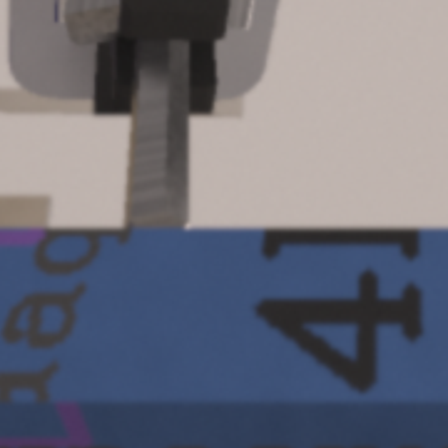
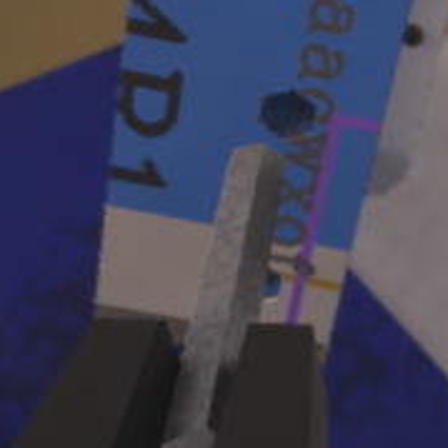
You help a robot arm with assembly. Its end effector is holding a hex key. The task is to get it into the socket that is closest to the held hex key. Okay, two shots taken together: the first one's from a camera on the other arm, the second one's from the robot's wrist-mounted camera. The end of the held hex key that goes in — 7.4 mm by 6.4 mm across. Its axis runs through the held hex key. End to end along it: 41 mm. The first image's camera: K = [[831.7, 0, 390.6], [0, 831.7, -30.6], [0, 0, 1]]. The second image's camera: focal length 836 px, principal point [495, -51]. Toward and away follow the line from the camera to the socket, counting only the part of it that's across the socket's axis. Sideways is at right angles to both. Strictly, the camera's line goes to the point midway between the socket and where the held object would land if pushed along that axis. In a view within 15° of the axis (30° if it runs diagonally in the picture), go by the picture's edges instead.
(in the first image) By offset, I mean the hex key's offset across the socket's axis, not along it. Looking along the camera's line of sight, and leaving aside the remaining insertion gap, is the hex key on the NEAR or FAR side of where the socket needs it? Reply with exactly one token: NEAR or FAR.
FAR
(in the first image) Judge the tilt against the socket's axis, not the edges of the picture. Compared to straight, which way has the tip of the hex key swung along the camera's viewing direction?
Away from the camera
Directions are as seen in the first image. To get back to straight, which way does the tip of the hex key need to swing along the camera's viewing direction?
Toward the camera
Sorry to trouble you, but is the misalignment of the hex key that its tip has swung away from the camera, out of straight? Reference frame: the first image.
Yes
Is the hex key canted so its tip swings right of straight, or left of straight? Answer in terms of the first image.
Right
